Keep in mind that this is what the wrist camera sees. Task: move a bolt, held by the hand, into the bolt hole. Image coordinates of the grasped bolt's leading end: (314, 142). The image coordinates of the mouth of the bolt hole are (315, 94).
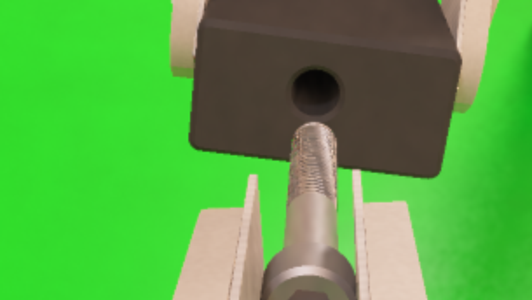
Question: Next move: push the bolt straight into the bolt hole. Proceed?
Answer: Yes. It's lined up and straight, so slide it straight in.
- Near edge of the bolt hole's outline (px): (316, 70)
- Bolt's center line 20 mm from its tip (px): (312, 205)
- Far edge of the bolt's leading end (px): (313, 162)
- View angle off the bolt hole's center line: 18 deg
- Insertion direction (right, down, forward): [0.00, -0.43, 0.90]
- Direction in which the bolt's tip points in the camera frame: [0.00, -0.43, 0.90]
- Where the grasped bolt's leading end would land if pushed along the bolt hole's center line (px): (315, 93)
